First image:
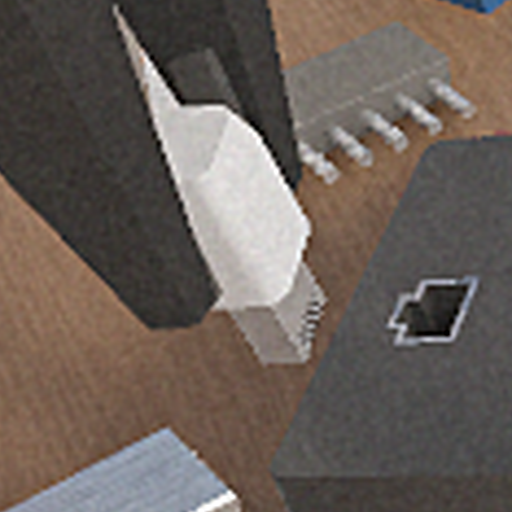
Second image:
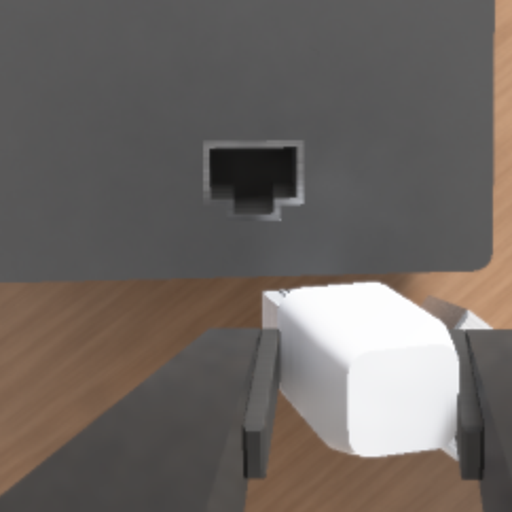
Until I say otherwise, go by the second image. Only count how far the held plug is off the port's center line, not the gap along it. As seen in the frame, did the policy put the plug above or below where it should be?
Below
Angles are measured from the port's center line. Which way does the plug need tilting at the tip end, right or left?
Right
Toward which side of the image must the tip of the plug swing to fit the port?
Right
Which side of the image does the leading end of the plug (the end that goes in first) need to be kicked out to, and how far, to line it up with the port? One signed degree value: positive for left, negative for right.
-13.0°
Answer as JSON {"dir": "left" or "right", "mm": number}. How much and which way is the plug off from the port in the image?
{"dir": "right", "mm": 6.7}
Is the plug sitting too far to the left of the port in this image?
No
